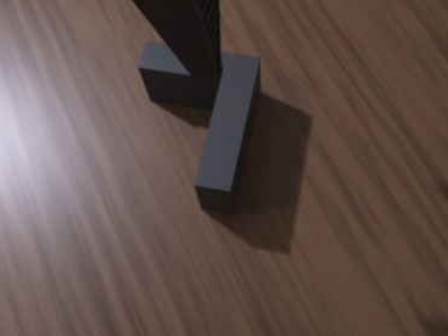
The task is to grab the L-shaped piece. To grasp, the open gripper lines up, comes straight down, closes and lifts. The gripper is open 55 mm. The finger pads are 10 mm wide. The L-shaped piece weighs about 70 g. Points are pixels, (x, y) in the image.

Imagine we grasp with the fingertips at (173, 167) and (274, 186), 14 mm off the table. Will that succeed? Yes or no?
Yes
